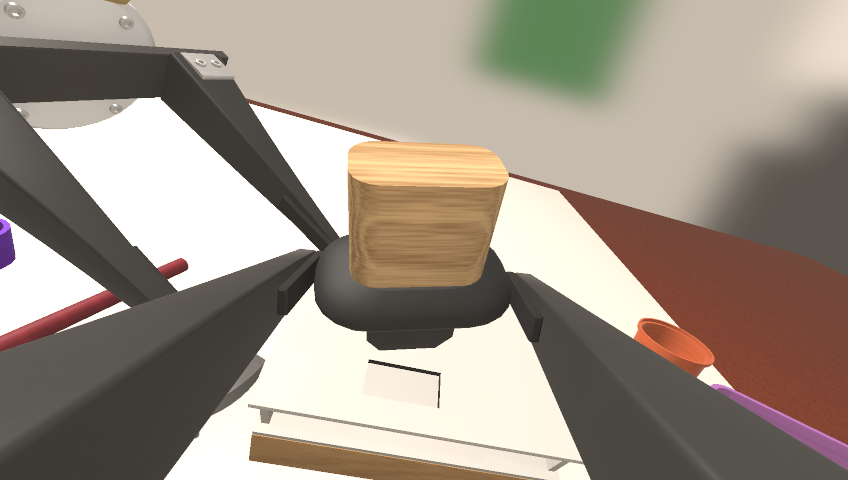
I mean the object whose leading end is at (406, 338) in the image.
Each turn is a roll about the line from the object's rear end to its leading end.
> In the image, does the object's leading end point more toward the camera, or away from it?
away
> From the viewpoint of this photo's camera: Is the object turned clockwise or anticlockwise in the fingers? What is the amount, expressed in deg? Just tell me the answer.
anticlockwise, 10.9 degrees
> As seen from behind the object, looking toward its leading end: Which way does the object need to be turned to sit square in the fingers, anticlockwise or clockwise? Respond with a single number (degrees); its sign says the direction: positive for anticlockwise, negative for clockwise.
-10.9
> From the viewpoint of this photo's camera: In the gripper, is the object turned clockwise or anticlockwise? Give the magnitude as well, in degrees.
anticlockwise, 10.9 degrees
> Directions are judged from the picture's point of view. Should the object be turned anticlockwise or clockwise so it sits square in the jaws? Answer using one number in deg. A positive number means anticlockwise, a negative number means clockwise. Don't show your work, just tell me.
-10.9
